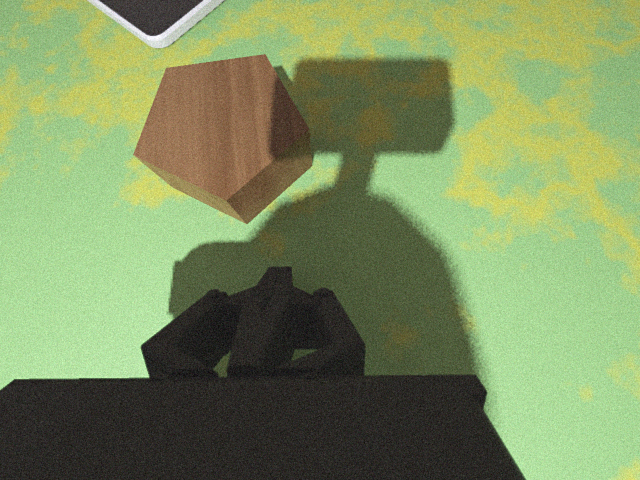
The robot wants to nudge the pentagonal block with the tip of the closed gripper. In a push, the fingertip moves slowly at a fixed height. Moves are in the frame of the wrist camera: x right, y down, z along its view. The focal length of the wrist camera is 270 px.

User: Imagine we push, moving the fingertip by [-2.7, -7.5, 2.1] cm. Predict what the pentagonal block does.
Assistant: It slides along with almost no turn.
